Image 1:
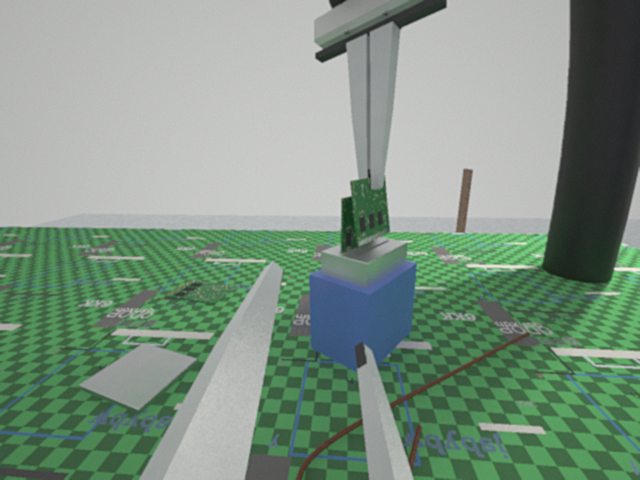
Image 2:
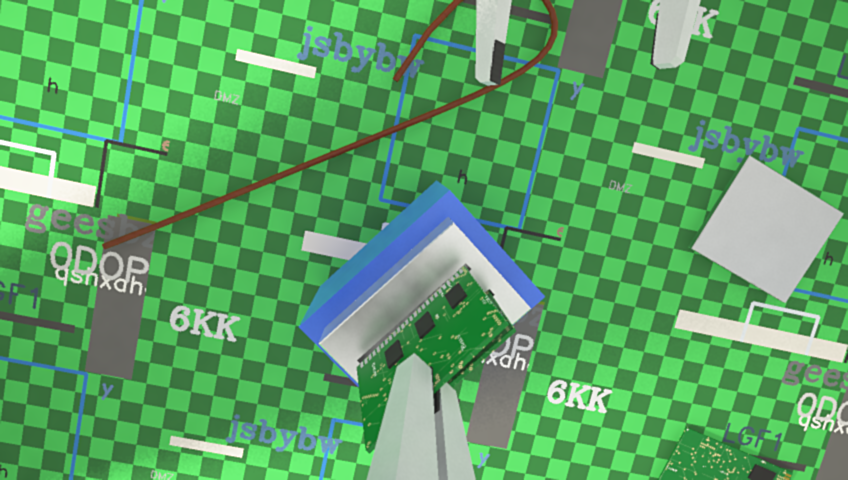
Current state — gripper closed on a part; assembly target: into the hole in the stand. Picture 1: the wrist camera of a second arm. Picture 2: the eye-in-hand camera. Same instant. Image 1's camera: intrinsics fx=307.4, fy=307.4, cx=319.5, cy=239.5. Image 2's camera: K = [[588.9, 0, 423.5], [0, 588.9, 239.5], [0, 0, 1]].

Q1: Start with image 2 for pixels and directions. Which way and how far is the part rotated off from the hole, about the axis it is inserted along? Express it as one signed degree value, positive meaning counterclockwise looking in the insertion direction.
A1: +1.6°
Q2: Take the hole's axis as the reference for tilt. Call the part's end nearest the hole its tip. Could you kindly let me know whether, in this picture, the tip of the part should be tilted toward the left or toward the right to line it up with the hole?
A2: The tip should be tilted toward the right.
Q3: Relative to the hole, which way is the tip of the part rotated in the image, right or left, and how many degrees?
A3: Left, 5.6 degrees
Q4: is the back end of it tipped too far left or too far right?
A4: right
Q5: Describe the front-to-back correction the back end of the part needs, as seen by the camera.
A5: Leaning toward the camera
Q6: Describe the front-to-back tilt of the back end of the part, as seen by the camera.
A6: Leaning away from the camera
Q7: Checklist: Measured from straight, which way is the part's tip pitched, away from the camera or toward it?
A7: The tip is pitched 7.0° toward the camera.
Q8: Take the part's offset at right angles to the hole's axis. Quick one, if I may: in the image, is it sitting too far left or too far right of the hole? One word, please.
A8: left
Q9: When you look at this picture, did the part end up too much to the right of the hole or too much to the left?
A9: left
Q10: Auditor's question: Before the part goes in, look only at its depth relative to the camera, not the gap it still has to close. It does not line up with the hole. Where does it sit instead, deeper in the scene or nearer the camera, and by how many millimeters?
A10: Nearer the camera, 1.5 mm
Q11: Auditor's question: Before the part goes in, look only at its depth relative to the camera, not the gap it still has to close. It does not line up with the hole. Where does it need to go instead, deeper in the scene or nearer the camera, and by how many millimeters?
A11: Deeper in the scene, 1.5 mm
